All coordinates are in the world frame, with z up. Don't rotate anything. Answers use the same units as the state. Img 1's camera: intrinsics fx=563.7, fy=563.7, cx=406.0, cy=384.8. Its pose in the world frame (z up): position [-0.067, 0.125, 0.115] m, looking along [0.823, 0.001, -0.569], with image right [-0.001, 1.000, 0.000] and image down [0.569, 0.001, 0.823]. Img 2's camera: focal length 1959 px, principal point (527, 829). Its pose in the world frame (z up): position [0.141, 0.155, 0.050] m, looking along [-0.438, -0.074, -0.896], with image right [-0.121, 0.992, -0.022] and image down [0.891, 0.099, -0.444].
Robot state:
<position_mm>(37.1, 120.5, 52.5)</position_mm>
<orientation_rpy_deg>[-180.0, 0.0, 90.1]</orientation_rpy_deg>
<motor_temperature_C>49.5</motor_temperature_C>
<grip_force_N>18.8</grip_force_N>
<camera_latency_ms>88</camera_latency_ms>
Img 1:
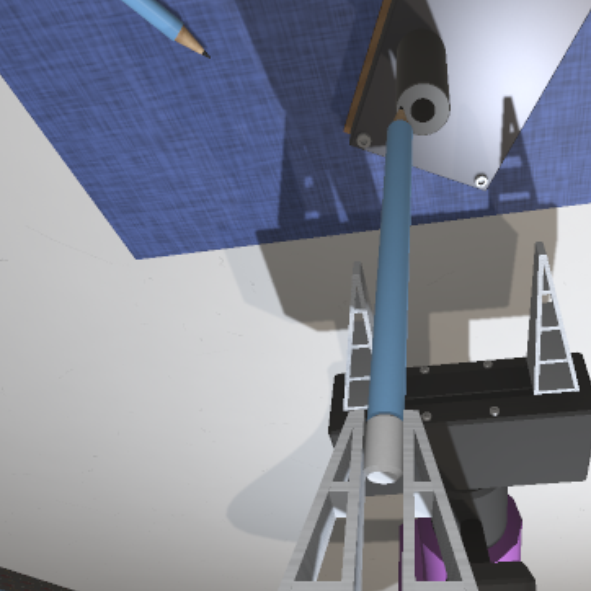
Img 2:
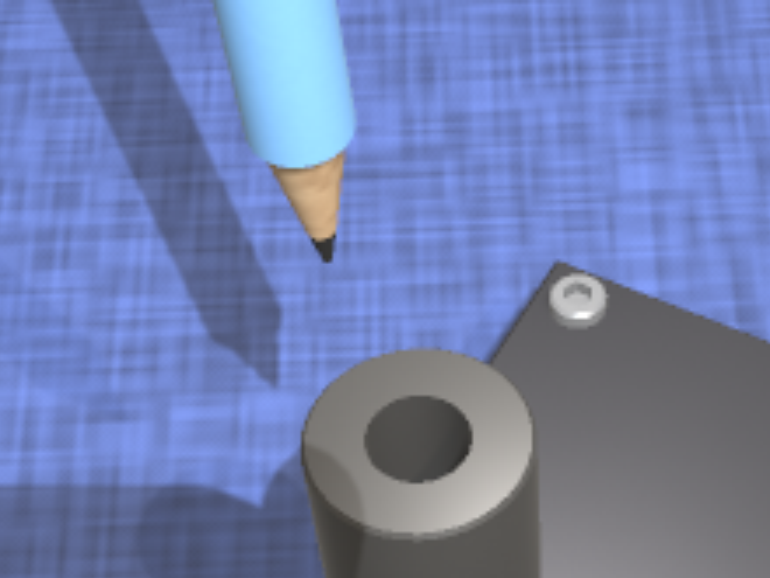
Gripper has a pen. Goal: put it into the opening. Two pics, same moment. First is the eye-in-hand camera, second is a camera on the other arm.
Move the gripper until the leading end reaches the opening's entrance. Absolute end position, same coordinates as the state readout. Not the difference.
(45.0, 128.1, 40.7)

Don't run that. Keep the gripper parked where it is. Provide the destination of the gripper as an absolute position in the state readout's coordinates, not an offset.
(37.1, 120.5, 52.5)
